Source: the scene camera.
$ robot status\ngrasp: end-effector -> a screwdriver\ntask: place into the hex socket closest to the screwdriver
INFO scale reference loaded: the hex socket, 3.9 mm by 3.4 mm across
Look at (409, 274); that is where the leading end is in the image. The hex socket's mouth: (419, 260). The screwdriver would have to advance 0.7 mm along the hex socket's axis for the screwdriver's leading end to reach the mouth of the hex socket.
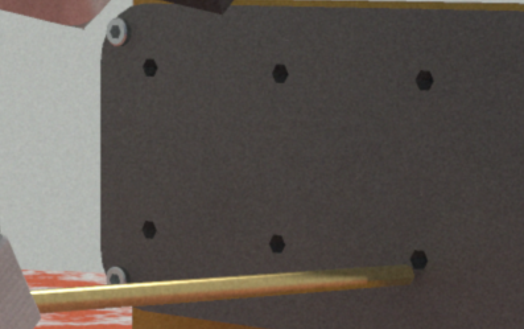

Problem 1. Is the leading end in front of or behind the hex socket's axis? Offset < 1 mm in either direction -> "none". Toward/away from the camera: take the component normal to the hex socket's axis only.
Behind
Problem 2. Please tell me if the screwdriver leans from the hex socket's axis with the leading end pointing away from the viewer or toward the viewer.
Toward
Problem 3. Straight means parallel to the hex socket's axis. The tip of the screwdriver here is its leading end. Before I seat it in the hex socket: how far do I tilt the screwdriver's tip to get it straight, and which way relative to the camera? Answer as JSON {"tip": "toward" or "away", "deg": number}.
{"tip": "away", "deg": 19}
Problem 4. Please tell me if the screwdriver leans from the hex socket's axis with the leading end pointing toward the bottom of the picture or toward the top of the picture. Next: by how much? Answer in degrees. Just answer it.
Down, 3°
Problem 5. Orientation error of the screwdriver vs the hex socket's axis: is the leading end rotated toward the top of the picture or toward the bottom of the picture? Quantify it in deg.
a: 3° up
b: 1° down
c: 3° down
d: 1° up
c
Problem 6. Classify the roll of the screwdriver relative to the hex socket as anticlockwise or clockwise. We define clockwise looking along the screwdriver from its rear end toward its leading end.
Clockwise
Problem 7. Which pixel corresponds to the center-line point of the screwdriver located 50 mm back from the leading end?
(147, 293)
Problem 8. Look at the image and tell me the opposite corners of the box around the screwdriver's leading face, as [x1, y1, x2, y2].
[403, 264, 414, 284]
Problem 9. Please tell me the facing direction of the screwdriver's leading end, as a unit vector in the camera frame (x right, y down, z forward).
[0.77, -0.08, 0.63]
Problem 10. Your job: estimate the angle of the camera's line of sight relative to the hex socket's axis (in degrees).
34°
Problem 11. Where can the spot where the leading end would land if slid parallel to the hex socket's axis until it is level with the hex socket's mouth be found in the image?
(411, 274)
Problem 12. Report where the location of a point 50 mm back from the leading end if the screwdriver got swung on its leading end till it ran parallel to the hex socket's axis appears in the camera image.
(218, 303)
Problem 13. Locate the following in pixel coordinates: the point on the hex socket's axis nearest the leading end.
(416, 260)
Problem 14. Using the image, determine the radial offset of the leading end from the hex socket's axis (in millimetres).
3.0 mm
